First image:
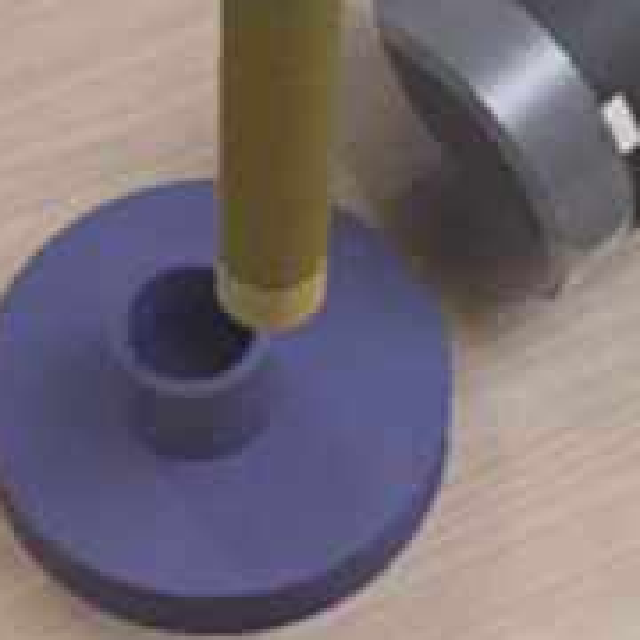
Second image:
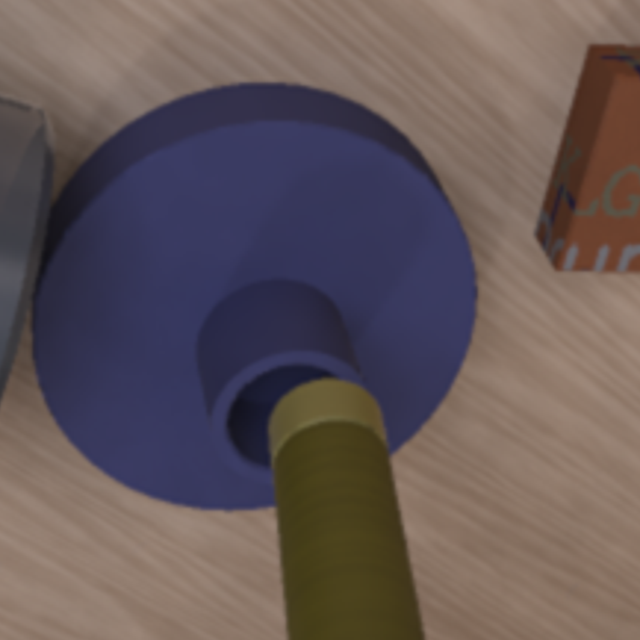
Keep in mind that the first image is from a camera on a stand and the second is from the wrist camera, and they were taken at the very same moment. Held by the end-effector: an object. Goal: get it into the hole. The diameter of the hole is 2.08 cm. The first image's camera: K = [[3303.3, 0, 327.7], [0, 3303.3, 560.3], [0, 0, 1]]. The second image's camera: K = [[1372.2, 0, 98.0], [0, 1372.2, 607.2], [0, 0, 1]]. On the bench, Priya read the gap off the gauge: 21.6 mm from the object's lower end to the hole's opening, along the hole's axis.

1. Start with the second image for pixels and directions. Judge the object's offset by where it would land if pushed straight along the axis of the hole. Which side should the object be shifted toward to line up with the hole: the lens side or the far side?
the far side
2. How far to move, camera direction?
14 mm away from the camera.
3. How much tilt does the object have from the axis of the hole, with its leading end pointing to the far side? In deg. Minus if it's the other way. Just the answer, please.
+2
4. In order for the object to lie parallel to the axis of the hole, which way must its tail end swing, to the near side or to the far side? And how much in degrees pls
2° to the far side
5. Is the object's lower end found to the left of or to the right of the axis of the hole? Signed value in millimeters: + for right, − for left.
+5
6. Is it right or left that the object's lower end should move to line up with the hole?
Left
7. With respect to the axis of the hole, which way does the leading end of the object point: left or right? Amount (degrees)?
5° right
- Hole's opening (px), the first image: (190, 321)
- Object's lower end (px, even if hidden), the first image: (270, 289)
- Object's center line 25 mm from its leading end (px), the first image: (274, 189)
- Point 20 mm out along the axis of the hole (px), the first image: (185, 256)
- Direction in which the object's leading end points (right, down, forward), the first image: [-0.04, 0.50, 0.86]
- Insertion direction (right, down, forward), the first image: [0.01, 0.43, 0.90]
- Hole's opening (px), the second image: (290, 420)
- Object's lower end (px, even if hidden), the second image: (324, 422)
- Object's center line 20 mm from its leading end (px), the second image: (336, 508)
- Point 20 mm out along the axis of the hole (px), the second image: (311, 495)
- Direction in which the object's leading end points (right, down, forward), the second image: [0.04, -0.68, 0.73]
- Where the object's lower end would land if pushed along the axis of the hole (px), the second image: (300, 343)
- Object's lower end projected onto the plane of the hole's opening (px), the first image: (273, 358)
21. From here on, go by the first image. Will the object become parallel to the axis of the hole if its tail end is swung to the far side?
No
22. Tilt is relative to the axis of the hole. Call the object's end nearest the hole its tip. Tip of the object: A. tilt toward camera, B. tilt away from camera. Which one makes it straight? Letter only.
B
